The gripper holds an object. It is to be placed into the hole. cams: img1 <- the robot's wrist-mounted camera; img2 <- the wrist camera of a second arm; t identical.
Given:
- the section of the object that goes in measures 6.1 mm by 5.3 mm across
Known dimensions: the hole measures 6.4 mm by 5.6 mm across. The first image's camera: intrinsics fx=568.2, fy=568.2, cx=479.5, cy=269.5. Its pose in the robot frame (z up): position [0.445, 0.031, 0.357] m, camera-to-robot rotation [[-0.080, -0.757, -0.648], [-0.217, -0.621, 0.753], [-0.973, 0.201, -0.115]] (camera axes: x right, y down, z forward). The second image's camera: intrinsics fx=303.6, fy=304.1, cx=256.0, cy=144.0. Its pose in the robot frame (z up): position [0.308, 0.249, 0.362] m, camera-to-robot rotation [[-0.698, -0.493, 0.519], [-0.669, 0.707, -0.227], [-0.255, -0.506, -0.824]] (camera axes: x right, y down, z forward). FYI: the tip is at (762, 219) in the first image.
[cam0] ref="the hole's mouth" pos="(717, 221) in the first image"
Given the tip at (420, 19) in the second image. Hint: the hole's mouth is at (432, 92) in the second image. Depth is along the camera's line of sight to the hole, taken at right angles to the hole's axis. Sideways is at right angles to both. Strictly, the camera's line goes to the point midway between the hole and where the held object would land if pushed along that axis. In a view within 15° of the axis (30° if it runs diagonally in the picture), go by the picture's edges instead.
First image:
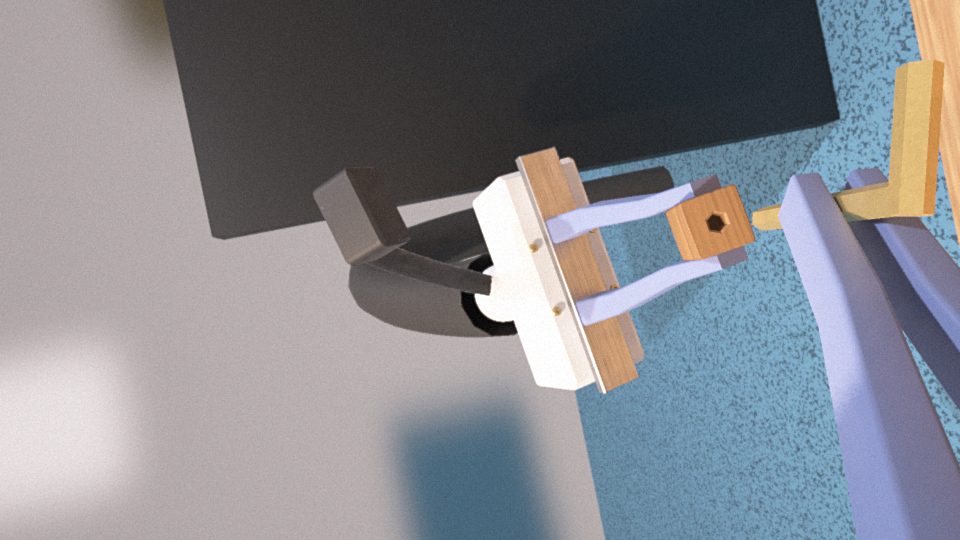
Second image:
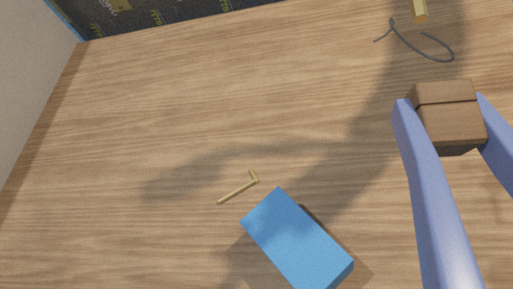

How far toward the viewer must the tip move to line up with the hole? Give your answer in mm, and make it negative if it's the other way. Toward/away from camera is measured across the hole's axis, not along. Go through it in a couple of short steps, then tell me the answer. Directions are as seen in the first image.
The first image: tip at (762, 219), hole at (717, 221)
The second image: tip at (420, 19), hole at (432, 92)
Let g be the gap along the axis, d the offset away from the first image's camera, and s the offset downward in the first image
s ≈ 2.6 mm
In the first image it looks 10.6 mm out along the axis: 0.28 g + 0.96 d - 0.02 s = 10.6
In the second image it looks 31.2 mm out along the axis: 0.92 g - 0.36 d - 0.15 s = 31.2
Solving: g = 34.7 mm, d = 1.0 mm
Answer: 1.0

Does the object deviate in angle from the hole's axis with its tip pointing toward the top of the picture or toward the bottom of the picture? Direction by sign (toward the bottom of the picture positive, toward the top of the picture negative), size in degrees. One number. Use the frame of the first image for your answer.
-2

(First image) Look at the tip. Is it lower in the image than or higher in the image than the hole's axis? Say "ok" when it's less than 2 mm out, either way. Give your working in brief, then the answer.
Tip at (762, 219), hole at (717, 221)
Gap along the axis ≈ 34.6 mm
Pushed straight in, it lands at (722, 228)
Its miss has a component of 8.1 px toward the bottom of the picture
Scale that way ≈ 3.09 px/mm
Offset = 8.1 / 3.09 = 2.6 mm
Answer: Lower

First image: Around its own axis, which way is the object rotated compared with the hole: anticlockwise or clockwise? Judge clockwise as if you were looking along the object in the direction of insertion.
Clockwise

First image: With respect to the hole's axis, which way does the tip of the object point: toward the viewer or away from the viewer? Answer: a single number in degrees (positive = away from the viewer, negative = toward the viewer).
-1

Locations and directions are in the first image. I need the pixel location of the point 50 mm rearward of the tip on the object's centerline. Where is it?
(877, 201)

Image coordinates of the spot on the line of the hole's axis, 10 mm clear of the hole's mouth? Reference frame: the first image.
(727, 219)

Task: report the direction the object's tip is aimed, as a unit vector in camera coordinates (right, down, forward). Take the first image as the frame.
[0.09, -0.03, 1.00]

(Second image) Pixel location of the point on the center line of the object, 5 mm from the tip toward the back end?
(418, 10)

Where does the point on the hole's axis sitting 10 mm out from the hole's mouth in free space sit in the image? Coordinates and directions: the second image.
(427, 69)

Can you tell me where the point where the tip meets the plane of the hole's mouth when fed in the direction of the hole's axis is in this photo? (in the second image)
(438, 92)

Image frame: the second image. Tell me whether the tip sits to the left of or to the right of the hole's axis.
Right

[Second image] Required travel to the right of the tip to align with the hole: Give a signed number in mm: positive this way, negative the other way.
-2.0
